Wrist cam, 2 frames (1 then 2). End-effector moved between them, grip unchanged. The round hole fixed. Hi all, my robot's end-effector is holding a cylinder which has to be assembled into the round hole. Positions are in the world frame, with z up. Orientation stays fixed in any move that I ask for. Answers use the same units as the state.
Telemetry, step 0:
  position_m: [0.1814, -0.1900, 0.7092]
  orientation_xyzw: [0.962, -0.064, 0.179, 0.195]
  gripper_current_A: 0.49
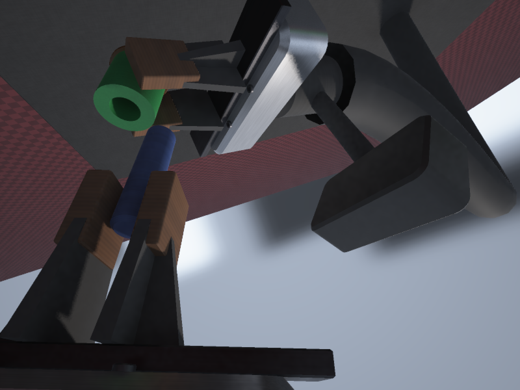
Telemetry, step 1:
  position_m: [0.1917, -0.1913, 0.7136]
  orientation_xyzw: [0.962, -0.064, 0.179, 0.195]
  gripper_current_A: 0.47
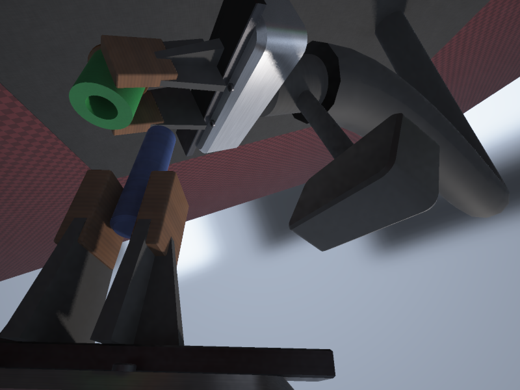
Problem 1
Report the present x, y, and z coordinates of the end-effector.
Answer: [0.1917, -0.1913, 0.7136]
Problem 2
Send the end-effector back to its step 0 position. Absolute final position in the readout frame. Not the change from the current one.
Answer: [0.1814, -0.1900, 0.7092]
